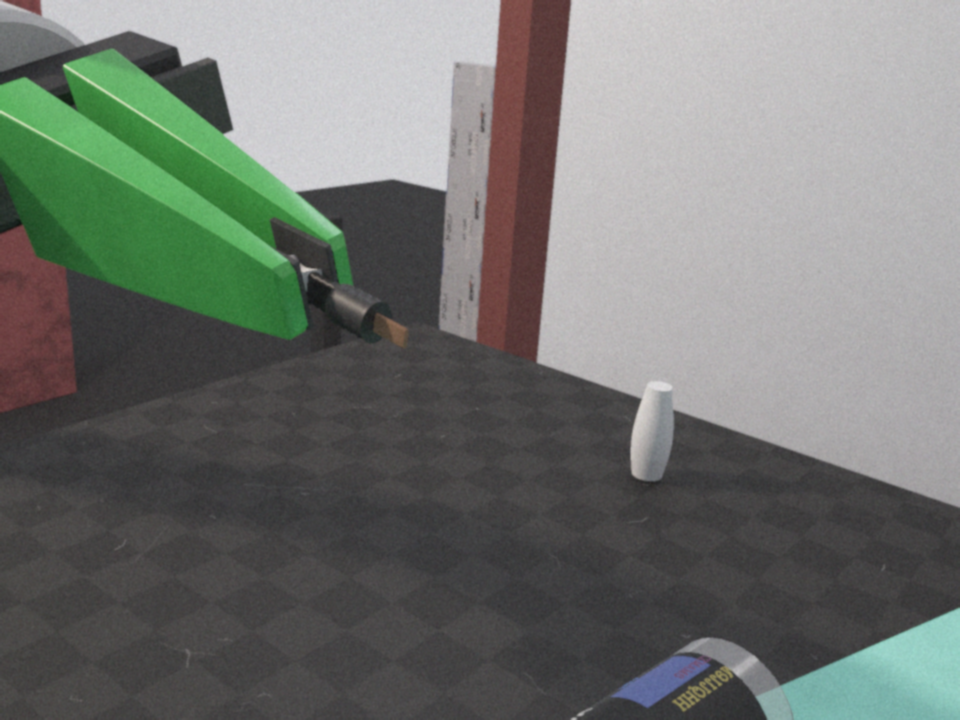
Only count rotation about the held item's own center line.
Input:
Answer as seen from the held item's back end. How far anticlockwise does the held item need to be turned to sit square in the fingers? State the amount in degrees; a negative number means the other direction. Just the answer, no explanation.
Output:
-18
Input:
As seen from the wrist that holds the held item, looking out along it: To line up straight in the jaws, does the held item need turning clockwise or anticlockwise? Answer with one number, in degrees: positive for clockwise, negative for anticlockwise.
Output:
18
